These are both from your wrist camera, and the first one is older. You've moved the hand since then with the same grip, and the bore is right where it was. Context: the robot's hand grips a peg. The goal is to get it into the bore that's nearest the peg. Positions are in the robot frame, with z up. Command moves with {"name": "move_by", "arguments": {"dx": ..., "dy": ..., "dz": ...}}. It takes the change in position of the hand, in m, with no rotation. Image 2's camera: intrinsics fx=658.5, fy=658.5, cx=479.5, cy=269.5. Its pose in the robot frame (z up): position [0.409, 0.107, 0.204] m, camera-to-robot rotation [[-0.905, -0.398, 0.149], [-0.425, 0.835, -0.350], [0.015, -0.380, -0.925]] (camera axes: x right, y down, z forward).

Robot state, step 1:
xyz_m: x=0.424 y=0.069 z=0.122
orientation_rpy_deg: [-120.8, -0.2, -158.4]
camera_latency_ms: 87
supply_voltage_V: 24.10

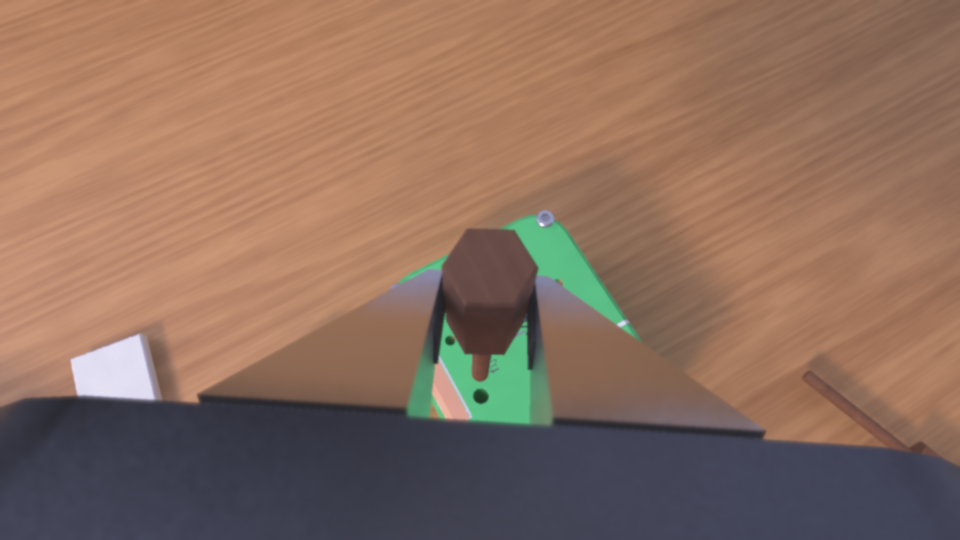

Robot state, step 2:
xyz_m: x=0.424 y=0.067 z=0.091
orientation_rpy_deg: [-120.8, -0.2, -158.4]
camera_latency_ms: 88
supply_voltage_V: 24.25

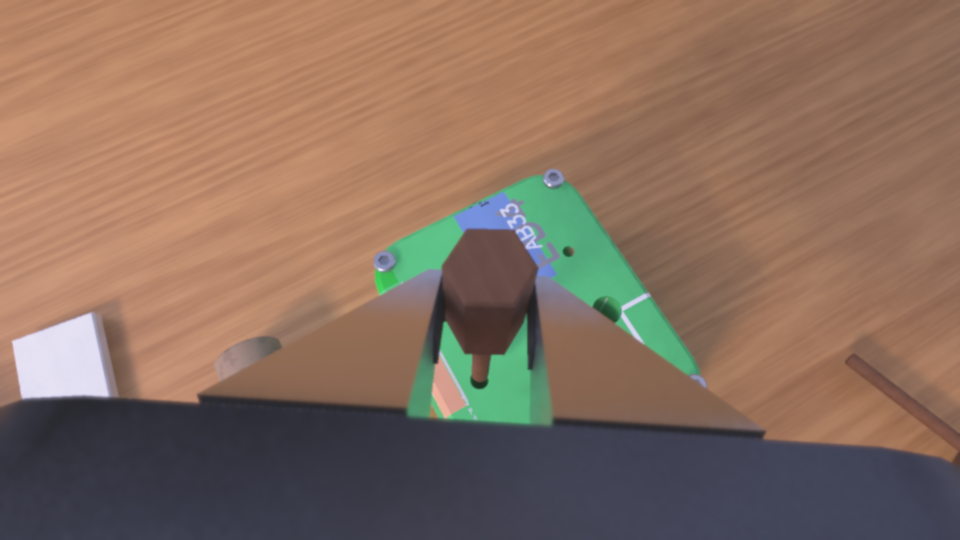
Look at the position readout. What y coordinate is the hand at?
0.067 m
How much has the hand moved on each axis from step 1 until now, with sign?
x=0.000 y=-0.002 z=-0.031
